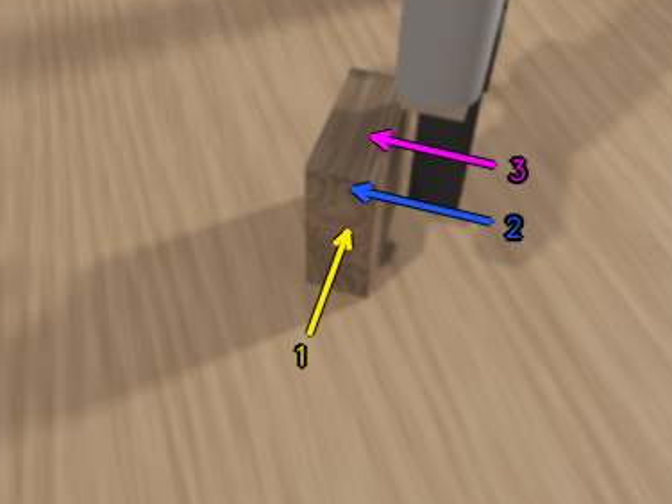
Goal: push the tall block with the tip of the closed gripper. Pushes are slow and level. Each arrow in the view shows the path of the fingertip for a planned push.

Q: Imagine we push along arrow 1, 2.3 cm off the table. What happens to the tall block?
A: It slides along with almost no turn.
